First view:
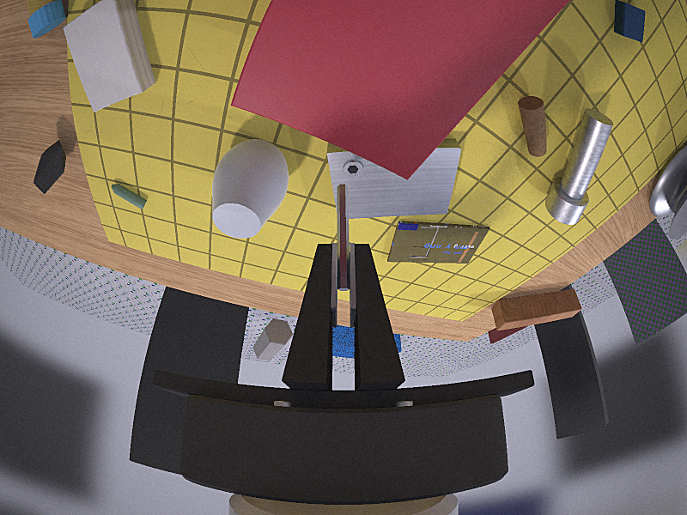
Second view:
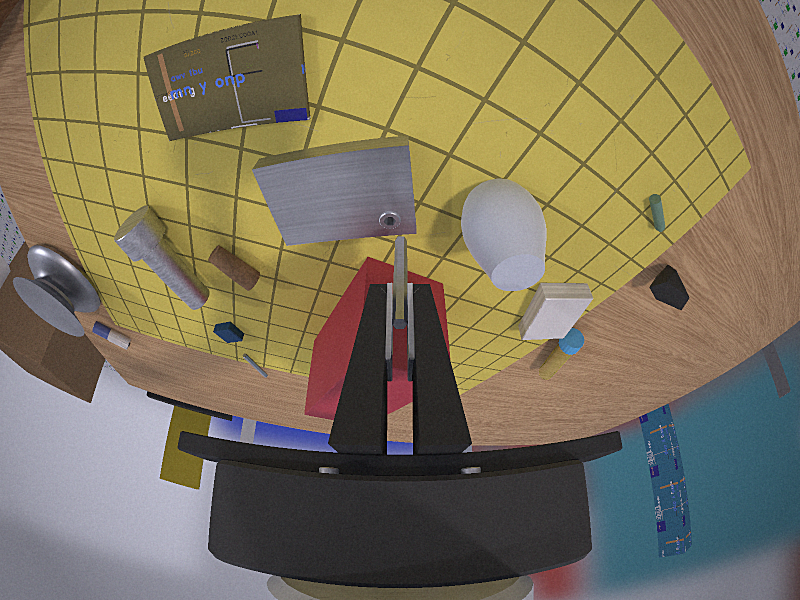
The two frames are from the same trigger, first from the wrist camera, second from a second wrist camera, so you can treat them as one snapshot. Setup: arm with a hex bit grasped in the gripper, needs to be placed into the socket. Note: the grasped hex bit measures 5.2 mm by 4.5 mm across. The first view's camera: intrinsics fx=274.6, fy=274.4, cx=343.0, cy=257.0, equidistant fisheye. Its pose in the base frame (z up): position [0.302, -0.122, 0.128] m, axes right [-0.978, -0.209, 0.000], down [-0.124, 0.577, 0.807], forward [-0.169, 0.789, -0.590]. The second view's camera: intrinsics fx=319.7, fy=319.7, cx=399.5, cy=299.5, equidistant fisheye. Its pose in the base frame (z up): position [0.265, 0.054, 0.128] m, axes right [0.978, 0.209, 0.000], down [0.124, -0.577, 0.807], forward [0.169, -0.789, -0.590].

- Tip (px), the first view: [342, 186]
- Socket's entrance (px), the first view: [352, 169]
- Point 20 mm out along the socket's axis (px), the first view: [353, 194]
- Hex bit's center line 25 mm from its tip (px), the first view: [343, 231]
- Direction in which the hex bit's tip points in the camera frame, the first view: [-0.01, -0.91, 0.41]
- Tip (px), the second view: [401, 240]
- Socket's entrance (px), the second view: [389, 221]
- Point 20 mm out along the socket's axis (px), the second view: [388, 251]
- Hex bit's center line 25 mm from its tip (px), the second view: [400, 274]
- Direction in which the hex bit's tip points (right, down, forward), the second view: [0.01, -0.67, 0.74]
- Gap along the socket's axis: 14 mm
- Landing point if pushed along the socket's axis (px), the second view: [401, 220]
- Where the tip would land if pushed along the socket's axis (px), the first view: [342, 170]
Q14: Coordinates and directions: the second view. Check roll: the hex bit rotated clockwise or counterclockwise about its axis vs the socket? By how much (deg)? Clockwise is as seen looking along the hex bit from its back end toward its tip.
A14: Unclear from this view: somewhere between 13.0° clockwise and 16.0° counterclockwise. A closer look or another angle would help.
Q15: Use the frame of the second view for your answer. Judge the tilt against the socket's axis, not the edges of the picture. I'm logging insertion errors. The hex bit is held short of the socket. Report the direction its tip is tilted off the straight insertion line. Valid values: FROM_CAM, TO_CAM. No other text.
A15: FROM_CAM
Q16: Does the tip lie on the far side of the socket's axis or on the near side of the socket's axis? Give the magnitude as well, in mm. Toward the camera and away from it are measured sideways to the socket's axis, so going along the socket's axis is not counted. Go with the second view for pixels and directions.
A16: 1 mm to the near side
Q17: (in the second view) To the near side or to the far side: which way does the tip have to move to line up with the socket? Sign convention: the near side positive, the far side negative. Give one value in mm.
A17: -1
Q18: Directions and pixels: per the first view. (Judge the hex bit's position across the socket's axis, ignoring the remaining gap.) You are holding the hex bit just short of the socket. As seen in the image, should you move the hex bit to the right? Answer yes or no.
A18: Yes
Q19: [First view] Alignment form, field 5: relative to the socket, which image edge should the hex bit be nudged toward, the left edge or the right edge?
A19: Right edge
